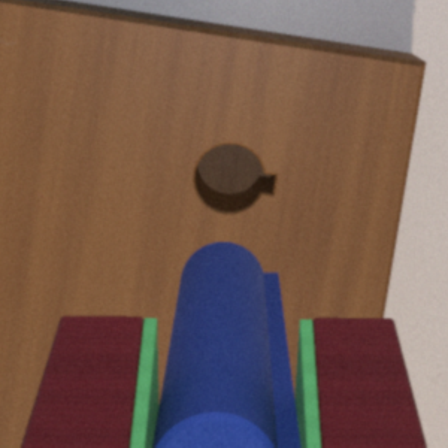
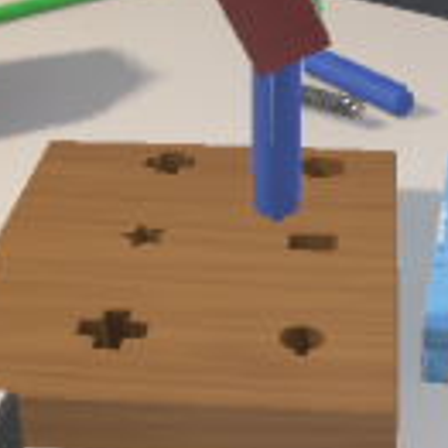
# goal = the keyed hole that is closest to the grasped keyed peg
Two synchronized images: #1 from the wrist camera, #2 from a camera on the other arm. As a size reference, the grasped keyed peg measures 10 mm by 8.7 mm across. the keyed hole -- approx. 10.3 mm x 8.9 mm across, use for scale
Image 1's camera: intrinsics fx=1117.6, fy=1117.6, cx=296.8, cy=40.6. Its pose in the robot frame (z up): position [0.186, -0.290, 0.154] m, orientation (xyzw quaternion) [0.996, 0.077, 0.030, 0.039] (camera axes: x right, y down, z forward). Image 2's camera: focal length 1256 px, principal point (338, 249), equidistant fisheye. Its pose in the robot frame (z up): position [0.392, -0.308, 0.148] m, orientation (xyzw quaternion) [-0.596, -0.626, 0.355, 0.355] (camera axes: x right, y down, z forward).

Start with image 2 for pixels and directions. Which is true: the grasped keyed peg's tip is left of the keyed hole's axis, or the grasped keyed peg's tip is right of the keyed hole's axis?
left

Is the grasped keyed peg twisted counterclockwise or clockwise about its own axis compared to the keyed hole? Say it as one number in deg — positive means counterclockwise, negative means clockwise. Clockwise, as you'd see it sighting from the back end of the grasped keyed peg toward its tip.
+8

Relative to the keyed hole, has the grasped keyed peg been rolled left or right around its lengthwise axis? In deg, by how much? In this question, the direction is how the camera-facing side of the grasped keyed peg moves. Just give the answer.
right, 8 deg
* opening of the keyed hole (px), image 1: (229, 178)
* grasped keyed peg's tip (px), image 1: (222, 281)
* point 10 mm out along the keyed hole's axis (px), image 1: (229, 195)
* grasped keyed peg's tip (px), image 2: (276, 207)
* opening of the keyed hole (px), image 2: (302, 337)
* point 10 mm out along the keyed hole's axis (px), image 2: (302, 293)
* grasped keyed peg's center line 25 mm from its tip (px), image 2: (276, 80)
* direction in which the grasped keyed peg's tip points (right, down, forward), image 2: [-0.02, 0.87, 0.50]
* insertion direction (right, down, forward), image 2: [-0.02, 0.87, 0.50]
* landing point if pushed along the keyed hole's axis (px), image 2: (276, 336)
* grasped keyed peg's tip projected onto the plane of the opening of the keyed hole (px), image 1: (225, 216)

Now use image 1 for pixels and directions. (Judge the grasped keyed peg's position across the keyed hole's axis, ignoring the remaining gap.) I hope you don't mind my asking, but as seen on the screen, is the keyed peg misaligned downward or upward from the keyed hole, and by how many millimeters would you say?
Downward, 5.0 mm

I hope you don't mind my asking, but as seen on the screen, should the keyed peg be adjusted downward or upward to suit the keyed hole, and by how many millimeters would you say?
Upward, 5.0 mm
